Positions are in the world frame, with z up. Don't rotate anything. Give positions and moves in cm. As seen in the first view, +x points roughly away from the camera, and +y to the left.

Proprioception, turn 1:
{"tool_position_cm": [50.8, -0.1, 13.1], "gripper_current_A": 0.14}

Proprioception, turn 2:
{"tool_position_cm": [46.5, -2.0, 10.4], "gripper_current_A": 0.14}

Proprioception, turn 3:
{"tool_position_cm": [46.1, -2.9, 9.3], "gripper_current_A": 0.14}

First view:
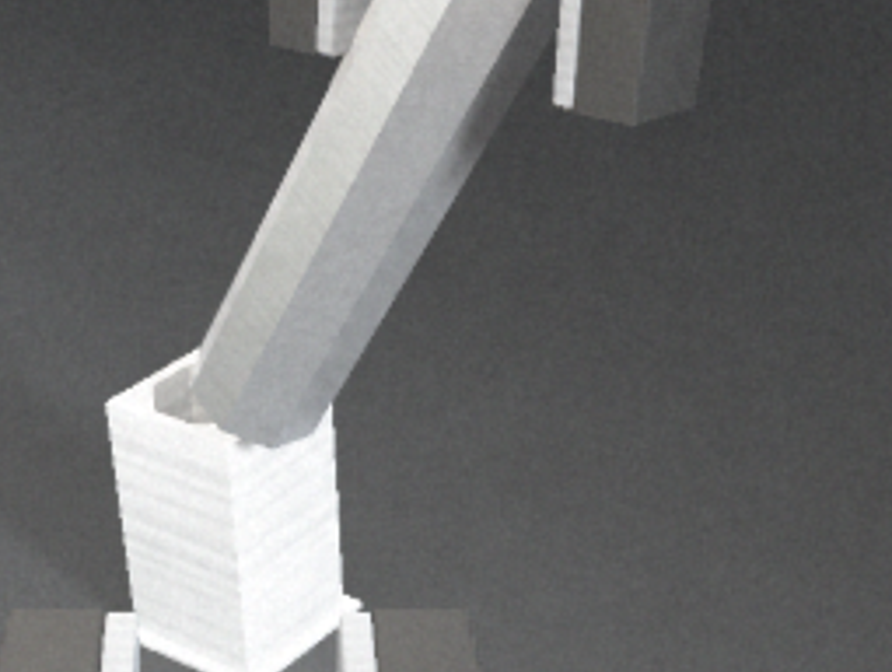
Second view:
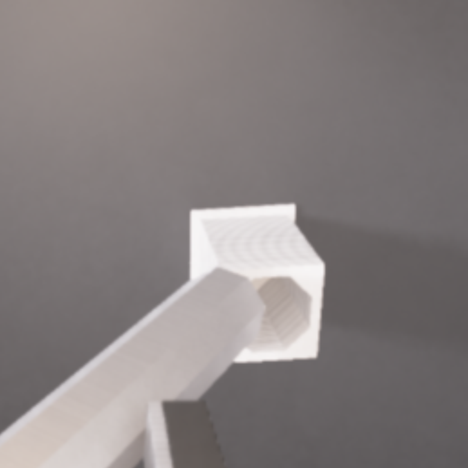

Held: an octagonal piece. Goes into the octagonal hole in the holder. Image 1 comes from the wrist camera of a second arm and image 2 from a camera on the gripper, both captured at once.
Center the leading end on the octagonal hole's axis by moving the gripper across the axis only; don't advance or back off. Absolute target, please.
[47.2, -2.3, 9.3]
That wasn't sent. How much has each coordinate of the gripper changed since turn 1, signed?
[-4.7, -2.8, -3.8]
